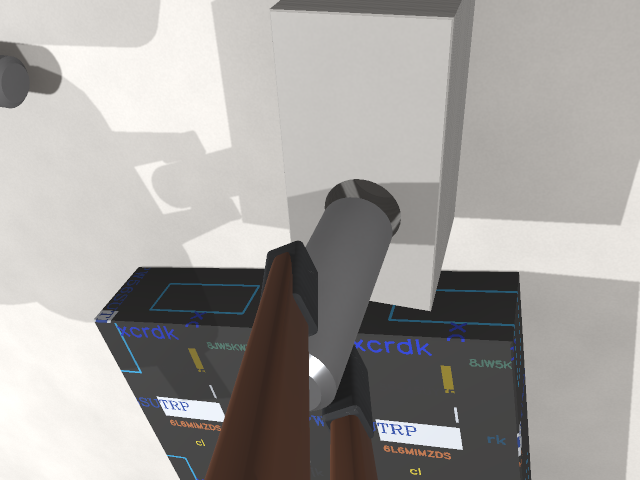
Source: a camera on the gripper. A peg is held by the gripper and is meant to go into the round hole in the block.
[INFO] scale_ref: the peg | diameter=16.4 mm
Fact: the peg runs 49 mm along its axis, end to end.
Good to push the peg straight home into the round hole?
Yes. It's lined up and straight, so push it straight in.
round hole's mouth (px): (362, 213)
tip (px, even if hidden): (358, 223)
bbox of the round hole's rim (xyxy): [324, 179, 400, 245]
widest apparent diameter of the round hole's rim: 79 px
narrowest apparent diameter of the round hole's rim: 63 px
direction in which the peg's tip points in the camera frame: [0.29, -0.58, 0.76]
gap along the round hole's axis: 4.0 mm
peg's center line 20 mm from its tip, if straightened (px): (334, 277)
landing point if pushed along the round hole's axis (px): (363, 213)
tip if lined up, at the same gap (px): (357, 222)
